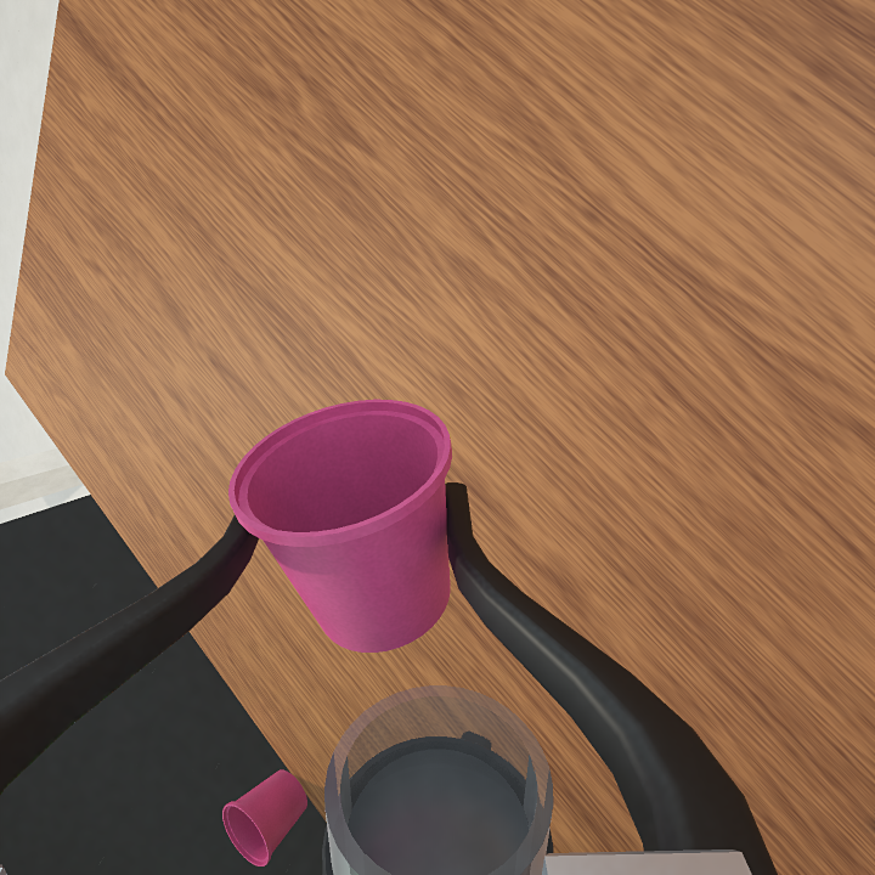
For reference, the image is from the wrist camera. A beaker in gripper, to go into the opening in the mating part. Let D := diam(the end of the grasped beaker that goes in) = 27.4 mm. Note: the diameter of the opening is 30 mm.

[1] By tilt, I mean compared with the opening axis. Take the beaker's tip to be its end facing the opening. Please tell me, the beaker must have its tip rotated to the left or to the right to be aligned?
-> To the left.
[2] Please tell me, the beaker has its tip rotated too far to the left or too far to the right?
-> Too far to the right.
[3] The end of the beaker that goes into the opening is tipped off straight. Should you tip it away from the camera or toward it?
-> toward
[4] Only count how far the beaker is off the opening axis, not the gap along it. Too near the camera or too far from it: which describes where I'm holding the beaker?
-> Too far from it.
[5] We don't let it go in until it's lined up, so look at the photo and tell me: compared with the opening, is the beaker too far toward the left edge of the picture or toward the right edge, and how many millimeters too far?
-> Toward the left edge, 9 mm
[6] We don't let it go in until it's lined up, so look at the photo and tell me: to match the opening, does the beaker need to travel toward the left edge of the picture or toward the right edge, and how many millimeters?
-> Toward the right edge, 9 mm
